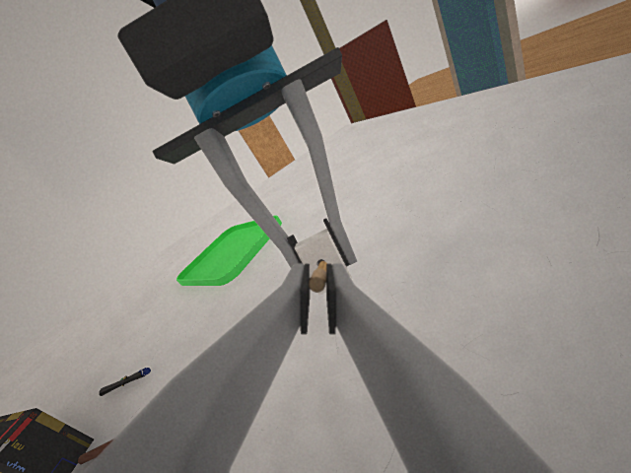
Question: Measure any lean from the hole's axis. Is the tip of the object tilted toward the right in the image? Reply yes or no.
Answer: yes
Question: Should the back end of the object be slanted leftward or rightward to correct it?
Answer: It should be slanted rightward.
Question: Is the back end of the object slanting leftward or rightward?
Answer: It slants leftward.
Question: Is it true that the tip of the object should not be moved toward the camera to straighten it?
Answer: No
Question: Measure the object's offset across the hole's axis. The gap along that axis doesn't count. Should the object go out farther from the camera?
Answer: Yes
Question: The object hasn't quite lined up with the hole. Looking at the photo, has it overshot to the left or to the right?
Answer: It has overshot to the right.
